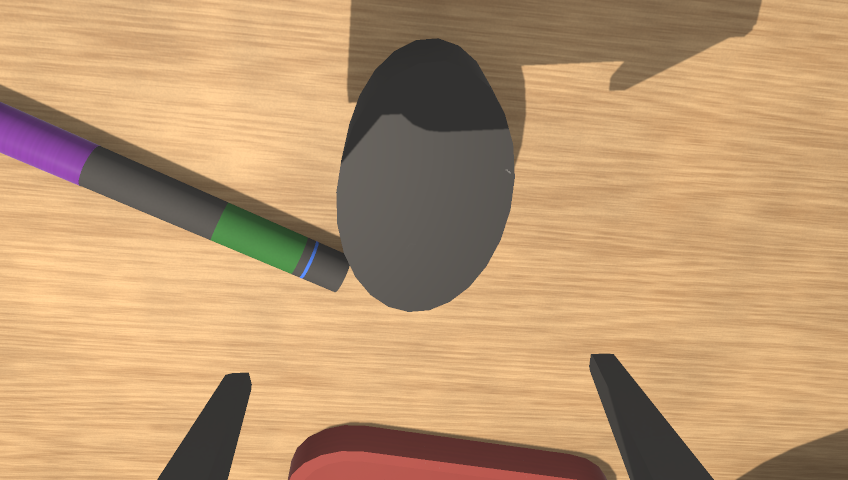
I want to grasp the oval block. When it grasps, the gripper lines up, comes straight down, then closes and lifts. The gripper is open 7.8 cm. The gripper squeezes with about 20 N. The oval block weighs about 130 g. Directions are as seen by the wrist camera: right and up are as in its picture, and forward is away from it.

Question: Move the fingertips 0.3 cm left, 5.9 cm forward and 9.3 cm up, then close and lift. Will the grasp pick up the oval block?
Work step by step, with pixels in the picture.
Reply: Open fingertips: (296, 55) and (531, 45)
Their height above the table: 0.9 cm
Way in: clear.
The fingers overlap it by 2.5 cm from their tips.
They meet a corner or a slope.
That's too steep for friction to hold.
Answer: No

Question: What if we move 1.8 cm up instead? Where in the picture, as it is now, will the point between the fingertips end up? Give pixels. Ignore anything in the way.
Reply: (420, 288)

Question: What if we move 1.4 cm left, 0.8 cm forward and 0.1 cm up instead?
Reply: (361, 359)

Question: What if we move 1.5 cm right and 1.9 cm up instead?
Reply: (484, 286)

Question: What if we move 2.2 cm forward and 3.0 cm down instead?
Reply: (421, 463)

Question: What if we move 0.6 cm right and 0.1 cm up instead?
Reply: (446, 365)

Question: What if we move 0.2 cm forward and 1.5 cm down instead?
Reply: (420, 430)

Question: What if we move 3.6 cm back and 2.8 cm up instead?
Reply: (419, 249)

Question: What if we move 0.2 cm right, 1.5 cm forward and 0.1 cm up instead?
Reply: (427, 352)
